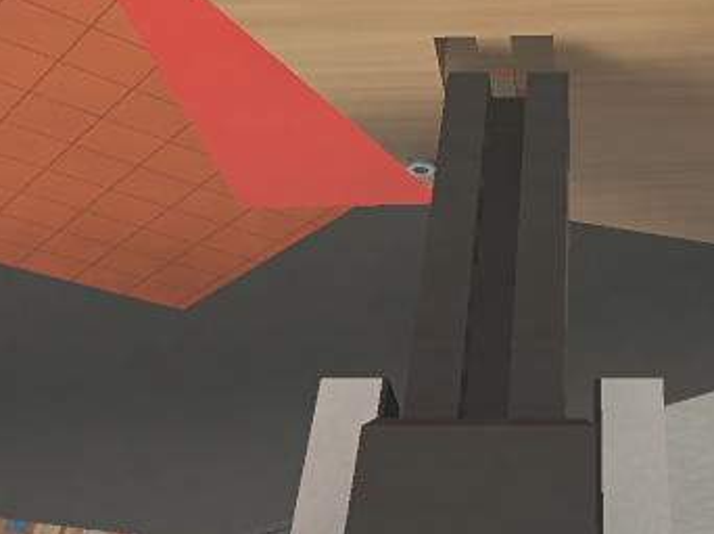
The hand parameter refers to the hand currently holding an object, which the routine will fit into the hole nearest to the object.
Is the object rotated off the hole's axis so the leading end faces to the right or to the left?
Right
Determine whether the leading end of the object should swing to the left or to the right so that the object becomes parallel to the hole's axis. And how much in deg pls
2 deg left
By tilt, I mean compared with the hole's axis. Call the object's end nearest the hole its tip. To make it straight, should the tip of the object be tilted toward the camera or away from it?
The tip should be tilted 4° toward the camera.
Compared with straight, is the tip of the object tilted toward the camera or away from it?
The tip is tilted 4° away from the camera.
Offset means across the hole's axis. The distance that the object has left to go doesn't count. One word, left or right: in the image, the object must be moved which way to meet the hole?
left
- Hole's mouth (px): (497, 69)
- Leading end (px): (511, 107)
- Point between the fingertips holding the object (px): (494, 393)
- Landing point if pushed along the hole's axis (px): (512, 69)
